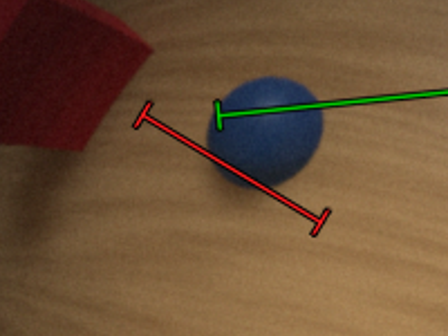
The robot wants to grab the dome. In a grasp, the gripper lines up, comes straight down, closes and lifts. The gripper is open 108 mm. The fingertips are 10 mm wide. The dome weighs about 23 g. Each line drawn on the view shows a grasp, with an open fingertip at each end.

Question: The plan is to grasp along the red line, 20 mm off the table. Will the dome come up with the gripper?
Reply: No.
